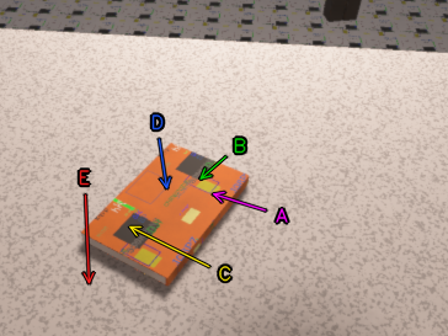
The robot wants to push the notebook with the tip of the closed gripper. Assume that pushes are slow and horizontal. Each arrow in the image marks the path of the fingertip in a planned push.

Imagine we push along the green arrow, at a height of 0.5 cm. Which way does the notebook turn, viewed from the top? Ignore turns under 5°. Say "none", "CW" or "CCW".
none
